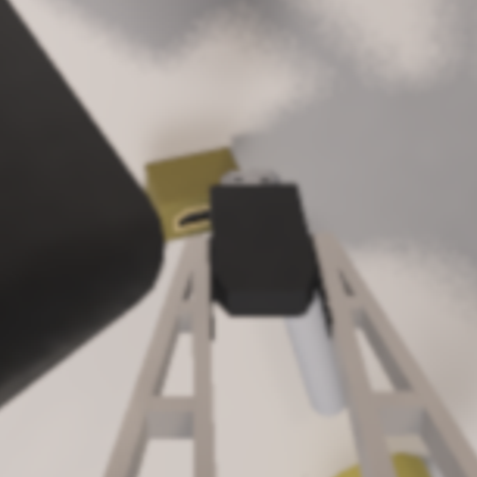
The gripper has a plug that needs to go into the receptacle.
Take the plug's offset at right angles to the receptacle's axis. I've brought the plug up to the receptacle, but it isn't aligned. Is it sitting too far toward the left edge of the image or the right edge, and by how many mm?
The right edge, 14 mm
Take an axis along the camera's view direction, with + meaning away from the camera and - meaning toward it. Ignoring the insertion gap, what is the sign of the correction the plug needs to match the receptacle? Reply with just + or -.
+
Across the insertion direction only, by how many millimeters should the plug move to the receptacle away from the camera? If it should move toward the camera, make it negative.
+11 mm
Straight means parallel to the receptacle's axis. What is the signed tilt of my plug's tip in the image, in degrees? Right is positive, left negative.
11°
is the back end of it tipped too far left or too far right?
left
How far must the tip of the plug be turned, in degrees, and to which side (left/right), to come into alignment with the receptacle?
11 degrees, left
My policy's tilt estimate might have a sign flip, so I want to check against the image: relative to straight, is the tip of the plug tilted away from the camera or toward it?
The tip is tilted away from the camera.
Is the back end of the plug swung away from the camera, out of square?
No
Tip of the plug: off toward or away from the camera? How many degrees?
Away, 18°
